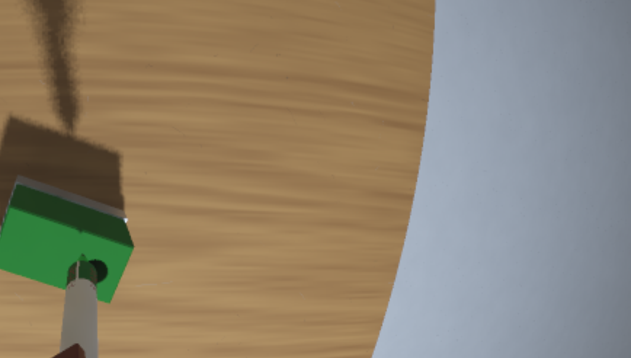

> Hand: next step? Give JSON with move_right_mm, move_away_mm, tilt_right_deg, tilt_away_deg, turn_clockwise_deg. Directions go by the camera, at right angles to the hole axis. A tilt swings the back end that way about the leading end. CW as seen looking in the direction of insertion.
{"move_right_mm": 4.5, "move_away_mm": 13.1, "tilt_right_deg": 3, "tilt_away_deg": 0, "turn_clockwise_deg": 0}
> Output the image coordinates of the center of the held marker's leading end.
[82, 254]
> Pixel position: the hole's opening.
[94, 271]
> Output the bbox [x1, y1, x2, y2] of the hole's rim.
[82, 259, 107, 283]
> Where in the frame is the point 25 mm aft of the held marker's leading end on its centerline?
[81, 280]
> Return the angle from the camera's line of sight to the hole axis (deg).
24
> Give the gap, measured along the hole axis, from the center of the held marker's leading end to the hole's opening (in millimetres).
10.5
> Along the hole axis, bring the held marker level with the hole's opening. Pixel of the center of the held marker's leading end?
[81, 246]
